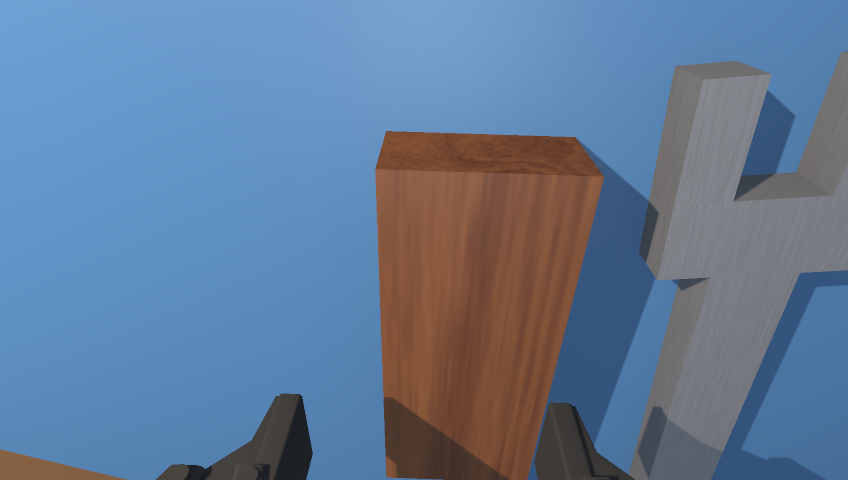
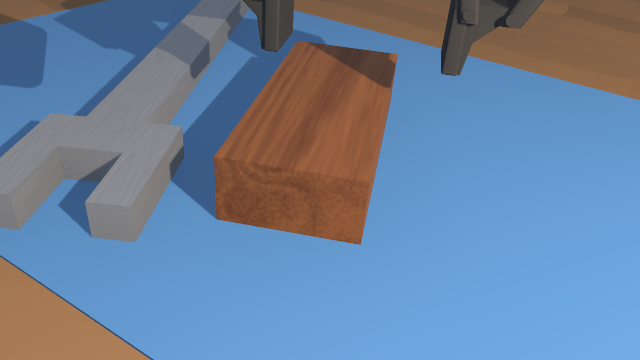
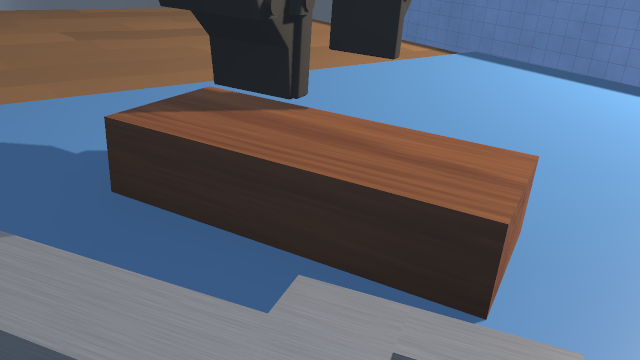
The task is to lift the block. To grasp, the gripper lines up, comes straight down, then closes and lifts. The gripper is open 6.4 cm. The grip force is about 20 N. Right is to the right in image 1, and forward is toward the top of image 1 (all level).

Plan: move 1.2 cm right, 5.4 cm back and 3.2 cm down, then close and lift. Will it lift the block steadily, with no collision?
Yes.

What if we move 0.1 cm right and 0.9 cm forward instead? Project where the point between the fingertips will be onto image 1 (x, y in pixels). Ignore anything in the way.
(427, 407)

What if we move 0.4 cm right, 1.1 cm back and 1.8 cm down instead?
(437, 402)

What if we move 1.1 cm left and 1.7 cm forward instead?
(382, 386)

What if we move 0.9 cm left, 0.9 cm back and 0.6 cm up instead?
(389, 467)

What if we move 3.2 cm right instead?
(542, 431)
